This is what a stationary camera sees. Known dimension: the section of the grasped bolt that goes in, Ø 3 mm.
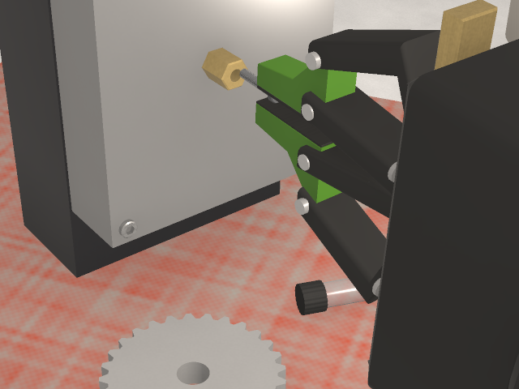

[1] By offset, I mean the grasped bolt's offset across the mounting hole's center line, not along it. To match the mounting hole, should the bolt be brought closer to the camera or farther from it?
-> Closer
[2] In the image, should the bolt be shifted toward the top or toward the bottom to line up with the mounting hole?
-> Toward the bottom
